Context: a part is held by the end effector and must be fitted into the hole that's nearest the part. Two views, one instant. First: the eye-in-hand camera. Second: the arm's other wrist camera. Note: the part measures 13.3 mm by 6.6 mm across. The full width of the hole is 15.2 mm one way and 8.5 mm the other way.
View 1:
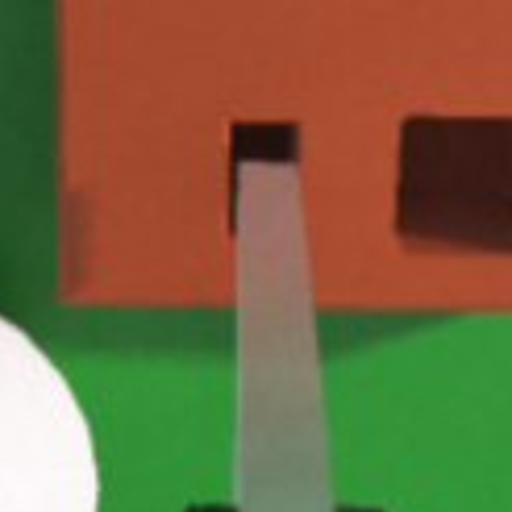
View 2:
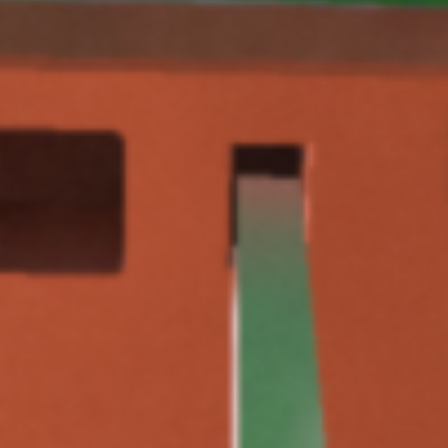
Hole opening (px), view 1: (262, 183)
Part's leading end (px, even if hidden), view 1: (266, 215)
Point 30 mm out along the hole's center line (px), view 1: (266, 281)
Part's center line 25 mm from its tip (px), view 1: (270, 304)
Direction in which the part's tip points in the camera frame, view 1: [0.03, -0.33, 0.94]
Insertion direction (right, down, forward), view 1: [0.03, -0.33, 0.94]
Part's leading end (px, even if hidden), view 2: (266, 232)
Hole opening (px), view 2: (268, 207)
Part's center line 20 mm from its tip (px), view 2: (270, 312)
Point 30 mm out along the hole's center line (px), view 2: (273, 323)
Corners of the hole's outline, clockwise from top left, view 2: (232, 144), (307, 145), (303, 269), (229, 268)
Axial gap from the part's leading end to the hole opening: 9.1 mm
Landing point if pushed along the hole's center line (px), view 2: (265, 201)
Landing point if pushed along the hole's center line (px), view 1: (264, 189)
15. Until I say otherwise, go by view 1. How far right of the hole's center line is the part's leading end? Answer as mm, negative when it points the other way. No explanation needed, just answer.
0.3
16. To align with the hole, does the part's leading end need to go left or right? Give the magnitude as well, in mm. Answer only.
0.3 mm left
